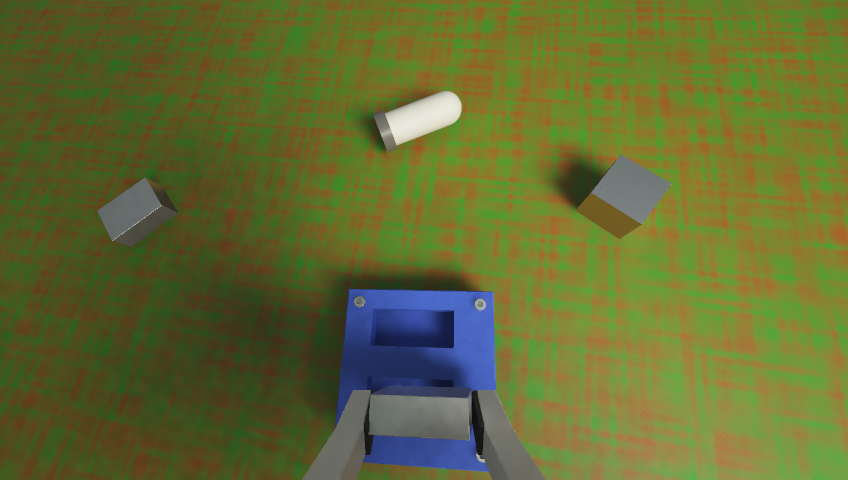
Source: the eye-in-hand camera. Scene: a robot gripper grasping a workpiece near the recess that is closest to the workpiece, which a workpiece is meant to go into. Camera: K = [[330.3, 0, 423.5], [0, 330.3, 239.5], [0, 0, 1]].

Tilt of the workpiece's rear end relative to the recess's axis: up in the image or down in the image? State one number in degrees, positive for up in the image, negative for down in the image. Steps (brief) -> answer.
Leading end at [429, 403]
20 mm back along its center line: [419, 414]
If it were straight, that would be at [424, 414]
The difference has a component of 0.2 px down in the image
At about 3.72 px/mm, that's 0.2 / 3.72 = 0.1 mm
Its rear end leans asin(0.1 / 20) = 0° that way
Answer: 0
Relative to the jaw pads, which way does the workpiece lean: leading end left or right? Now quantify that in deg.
10° right
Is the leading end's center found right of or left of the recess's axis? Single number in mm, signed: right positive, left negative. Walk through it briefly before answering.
Leading end at [429, 403], recess at [409, 399]
Gap along the axis ≈ 7.9 mm
Pushed straight in, it lands at [431, 399]
Its miss has a component of 22.1 px right
Scale that way ≈ 2.61 px/mm
Offset = 22.1 / 2.61 = 8.5 mm
Answer: +8.5
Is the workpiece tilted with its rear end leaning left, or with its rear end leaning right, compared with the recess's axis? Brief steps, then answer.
Leading end at [429, 403]
20 mm back along its center line: [419, 414]
If it were straight, that would be at [424, 414]
The difference has a component of 4.8 px left
At about 3.32 px/mm, that's 4.8 / 3.32 = 1.4 mm
Its rear end leans asin(1.4 / 20) = 4° that way, so its leading end points right
Answer: left
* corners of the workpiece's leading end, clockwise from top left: [389, 385], [471, 387], [472, 422], [388, 418]
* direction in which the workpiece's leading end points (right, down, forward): [0.17, 0.29, 0.94]
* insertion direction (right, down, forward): [0.10, 0.30, 0.95]
